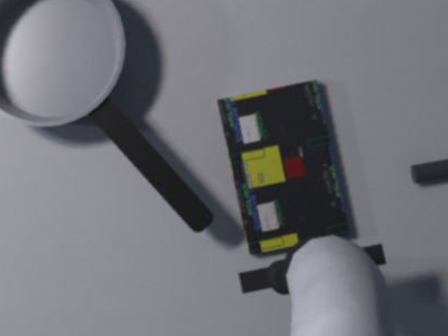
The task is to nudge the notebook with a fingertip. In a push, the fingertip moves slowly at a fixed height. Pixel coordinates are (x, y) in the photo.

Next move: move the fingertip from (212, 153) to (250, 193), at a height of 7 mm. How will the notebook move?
It slides, and turns counterclockwise by about 10° (seen from above).
